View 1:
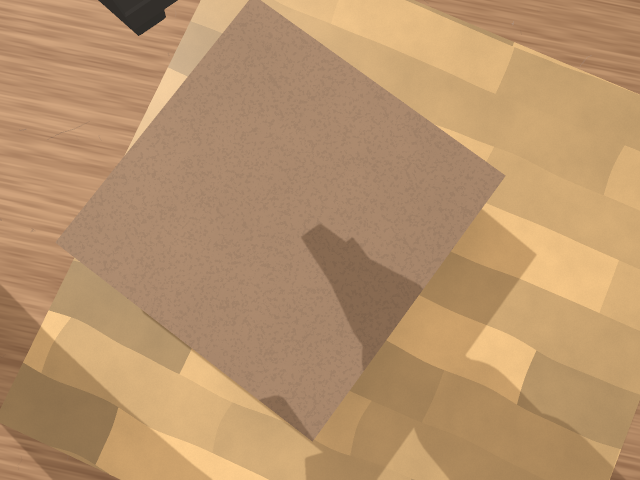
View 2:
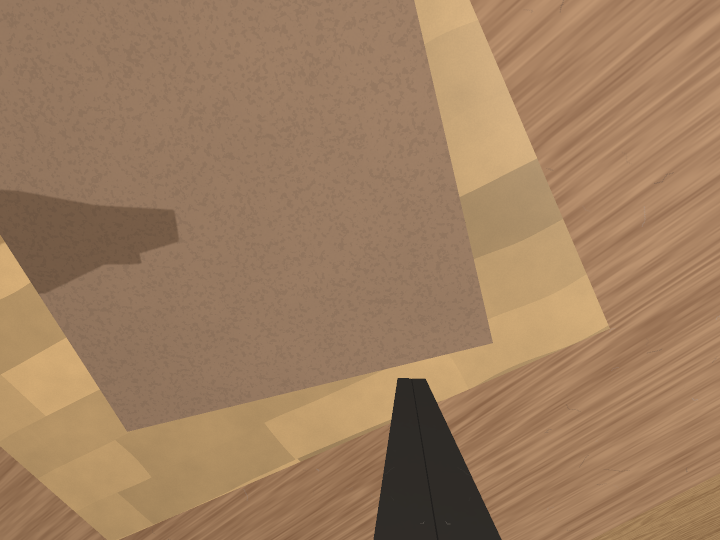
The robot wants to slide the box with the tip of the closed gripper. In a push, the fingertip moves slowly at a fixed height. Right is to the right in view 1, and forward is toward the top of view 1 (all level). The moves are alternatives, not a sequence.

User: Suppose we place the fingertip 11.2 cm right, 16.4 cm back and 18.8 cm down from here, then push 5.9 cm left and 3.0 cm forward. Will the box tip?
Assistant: No

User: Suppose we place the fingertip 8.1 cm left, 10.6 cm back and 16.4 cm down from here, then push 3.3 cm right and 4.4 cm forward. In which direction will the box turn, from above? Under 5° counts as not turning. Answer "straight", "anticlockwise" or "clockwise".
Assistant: clockwise

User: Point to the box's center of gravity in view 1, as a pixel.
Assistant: (285, 218)

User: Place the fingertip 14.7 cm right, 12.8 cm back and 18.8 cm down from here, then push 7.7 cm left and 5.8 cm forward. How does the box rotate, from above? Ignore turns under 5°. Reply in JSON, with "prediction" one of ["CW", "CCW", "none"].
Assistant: {"prediction": "none"}

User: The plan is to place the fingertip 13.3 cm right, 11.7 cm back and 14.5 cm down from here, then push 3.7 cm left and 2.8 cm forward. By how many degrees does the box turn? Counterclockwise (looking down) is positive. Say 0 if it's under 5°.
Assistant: 0

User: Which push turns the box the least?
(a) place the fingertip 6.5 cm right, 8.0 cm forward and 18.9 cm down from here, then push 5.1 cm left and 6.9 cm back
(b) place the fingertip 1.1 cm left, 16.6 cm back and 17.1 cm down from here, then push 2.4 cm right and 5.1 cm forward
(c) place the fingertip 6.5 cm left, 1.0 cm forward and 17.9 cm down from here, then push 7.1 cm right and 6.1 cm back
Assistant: (b)

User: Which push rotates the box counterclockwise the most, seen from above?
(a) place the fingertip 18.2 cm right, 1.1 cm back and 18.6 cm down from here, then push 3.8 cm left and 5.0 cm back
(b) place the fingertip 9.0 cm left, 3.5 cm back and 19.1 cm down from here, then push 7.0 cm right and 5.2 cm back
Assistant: (b)
